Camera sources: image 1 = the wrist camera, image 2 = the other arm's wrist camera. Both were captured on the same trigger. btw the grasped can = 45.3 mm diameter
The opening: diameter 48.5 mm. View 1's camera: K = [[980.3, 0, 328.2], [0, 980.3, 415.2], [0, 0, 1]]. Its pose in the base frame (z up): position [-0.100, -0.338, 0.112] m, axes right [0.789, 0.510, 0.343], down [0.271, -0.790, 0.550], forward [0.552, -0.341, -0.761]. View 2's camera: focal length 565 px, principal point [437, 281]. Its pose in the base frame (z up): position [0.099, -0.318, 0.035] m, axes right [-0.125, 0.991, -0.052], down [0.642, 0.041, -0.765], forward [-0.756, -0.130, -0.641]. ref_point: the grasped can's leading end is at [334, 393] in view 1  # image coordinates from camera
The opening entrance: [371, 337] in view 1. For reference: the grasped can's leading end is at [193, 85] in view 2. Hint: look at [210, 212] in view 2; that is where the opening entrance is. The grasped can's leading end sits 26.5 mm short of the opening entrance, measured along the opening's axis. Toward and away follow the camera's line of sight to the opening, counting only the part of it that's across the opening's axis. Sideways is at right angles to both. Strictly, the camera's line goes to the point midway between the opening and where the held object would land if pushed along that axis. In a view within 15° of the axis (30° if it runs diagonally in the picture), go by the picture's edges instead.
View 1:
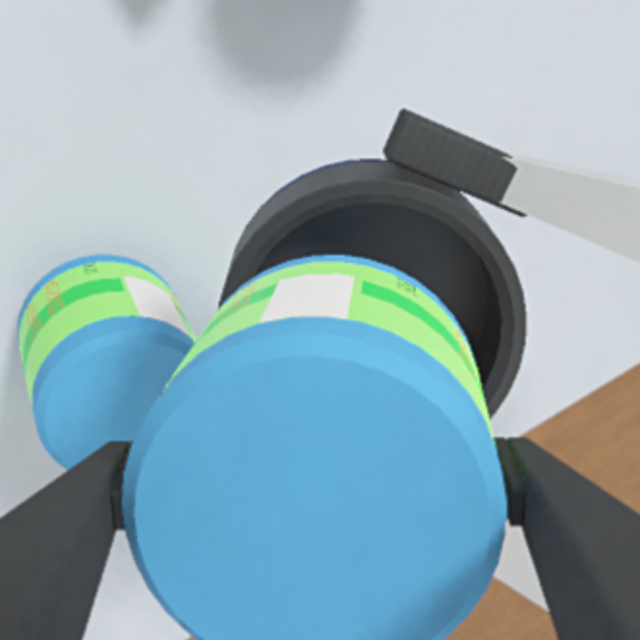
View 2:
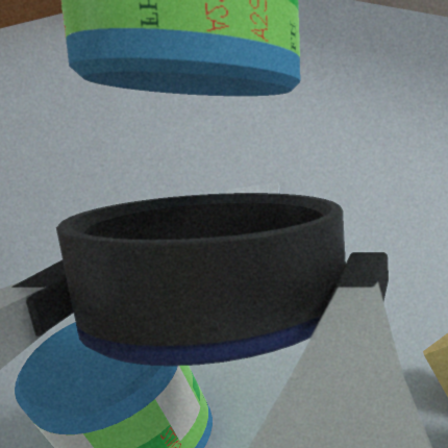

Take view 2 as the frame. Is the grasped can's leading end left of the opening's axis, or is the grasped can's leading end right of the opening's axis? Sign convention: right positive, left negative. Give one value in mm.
0

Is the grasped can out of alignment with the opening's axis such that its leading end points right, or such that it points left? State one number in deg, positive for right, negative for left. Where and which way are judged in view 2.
-3

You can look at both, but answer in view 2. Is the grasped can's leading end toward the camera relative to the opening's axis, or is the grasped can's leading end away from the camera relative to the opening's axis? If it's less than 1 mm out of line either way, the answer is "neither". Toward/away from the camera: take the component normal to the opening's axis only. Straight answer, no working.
away

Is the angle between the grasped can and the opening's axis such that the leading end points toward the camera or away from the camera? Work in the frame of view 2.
toward

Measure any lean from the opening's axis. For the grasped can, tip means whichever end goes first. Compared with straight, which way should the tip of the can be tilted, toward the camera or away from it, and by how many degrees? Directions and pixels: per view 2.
Away from the camera, 5°
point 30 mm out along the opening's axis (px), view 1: [382, 400]
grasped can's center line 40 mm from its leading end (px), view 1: [314, 503]
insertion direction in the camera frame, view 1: [-0.01, -0.40, 0.91]
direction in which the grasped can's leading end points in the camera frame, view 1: [0.06, -0.35, 0.93]
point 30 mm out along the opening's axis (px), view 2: [192, 66]
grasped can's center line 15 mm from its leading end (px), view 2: [188, 11]
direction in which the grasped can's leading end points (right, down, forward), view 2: [-0.02, 0.98, 0.21]
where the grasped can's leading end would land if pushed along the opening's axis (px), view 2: [208, 206]
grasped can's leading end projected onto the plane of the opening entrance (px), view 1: [331, 338]
